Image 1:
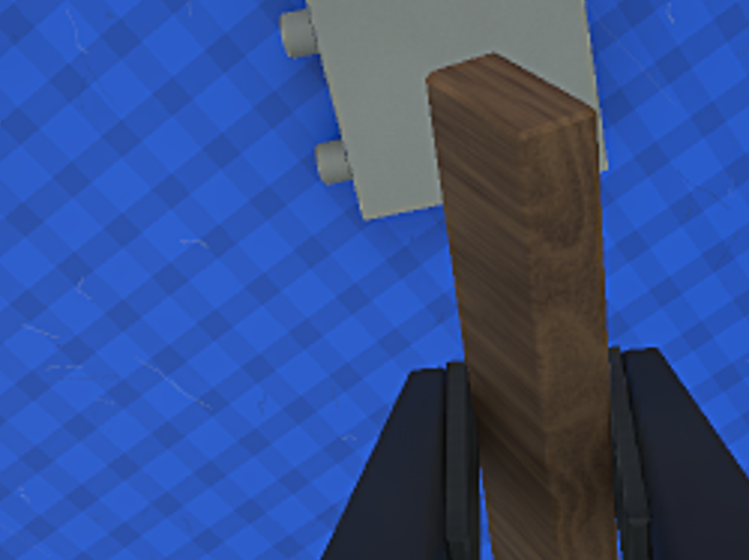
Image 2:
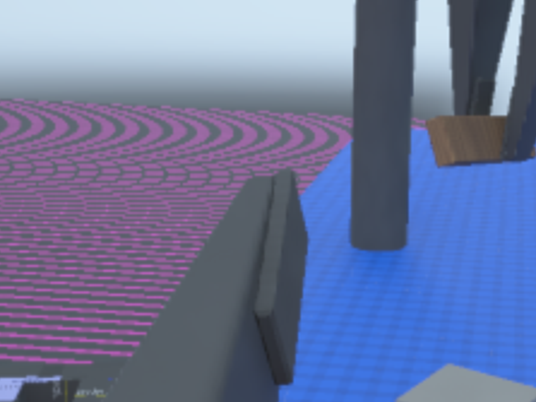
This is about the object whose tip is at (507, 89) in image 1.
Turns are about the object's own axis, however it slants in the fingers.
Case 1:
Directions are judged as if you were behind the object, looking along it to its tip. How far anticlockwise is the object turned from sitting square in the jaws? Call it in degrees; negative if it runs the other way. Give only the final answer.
-29
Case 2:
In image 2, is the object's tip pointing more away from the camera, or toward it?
toward
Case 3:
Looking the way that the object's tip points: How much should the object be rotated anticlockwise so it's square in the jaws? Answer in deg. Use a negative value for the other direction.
+29
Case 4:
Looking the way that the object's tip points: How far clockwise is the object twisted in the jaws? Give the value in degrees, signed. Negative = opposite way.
+29
